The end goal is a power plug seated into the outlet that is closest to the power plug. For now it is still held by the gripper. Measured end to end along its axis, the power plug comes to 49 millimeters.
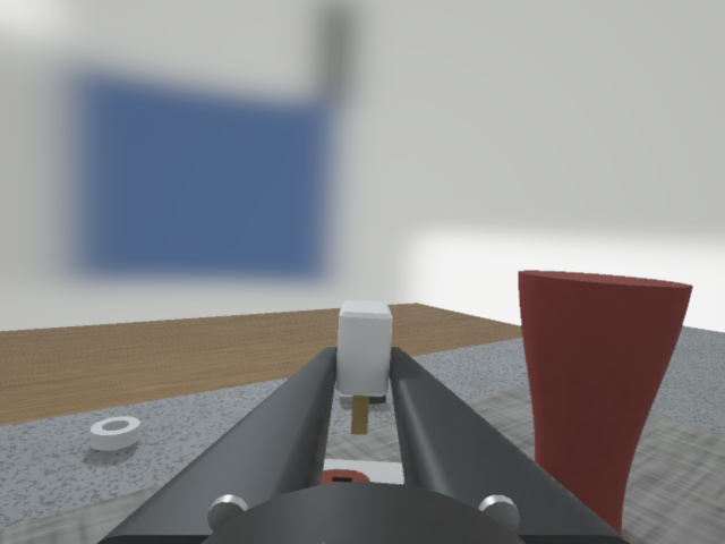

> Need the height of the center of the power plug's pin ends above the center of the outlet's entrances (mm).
24 mm
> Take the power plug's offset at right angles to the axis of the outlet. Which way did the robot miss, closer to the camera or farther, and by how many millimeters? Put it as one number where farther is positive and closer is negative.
+4 mm
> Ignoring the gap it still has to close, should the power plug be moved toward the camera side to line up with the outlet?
Yes
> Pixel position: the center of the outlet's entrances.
(341, 488)
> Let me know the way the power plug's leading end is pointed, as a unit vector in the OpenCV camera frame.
[-0.05, 1.00, 0.08]
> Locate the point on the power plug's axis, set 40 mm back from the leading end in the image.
(364, 328)
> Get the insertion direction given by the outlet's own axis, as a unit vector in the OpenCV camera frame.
[-0.05, 1.00, 0.08]
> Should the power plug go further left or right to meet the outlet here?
left
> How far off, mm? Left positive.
-6 mm
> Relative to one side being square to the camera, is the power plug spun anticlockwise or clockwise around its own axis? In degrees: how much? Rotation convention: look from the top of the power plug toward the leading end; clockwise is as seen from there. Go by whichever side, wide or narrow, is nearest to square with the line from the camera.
anticlockwise, 1.0°
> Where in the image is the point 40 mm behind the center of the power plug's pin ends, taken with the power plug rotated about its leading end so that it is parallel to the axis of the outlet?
(364, 328)
